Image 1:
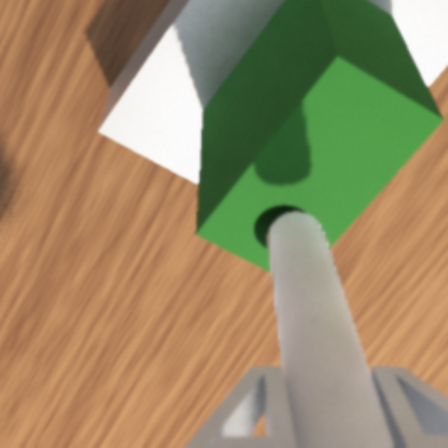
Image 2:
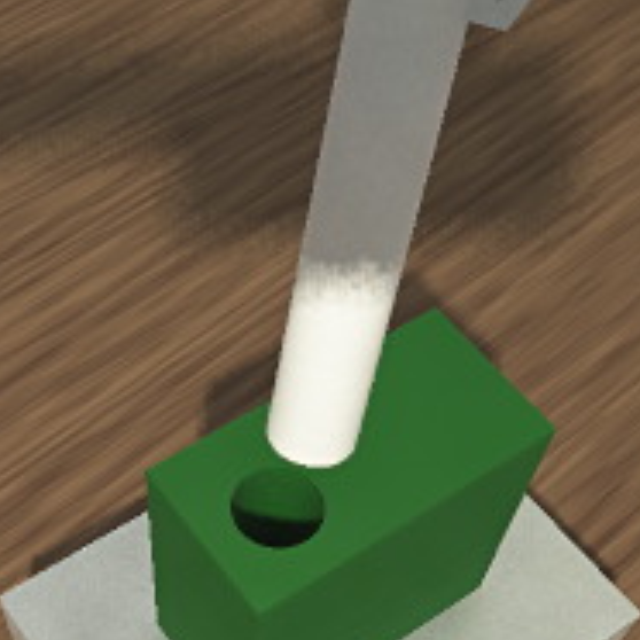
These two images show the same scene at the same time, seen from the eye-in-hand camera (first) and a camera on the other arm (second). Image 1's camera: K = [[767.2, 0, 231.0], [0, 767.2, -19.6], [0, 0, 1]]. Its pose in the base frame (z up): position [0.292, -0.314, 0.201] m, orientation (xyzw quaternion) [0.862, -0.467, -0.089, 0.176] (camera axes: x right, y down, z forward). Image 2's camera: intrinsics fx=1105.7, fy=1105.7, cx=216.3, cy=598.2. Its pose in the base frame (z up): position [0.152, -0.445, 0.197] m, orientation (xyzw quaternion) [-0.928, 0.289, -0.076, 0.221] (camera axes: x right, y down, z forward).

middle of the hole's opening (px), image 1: (283, 228)
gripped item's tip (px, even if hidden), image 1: (296, 239)
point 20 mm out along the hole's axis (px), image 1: (291, 301)
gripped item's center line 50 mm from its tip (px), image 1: (326, 377)
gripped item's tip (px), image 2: (309, 442)
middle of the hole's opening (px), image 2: (277, 507)
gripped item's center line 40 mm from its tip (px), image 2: (381, 128)
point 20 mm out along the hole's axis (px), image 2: (288, 417)
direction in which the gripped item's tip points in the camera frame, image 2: [-0.13, 0.72, 0.68]
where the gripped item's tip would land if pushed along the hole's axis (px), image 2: (303, 480)
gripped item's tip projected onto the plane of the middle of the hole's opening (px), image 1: (292, 208)

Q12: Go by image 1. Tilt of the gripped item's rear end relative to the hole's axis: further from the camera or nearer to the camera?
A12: nearer

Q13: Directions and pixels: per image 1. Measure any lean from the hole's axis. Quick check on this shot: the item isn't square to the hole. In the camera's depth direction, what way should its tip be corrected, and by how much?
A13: Toward the camera, 20.5°

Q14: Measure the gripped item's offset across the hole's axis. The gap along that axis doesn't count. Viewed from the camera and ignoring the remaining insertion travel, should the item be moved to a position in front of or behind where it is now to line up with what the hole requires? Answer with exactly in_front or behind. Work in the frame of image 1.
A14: behind

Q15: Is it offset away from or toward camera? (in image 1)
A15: Toward

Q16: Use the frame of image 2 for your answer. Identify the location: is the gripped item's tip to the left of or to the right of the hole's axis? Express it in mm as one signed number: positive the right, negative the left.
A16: 3.0
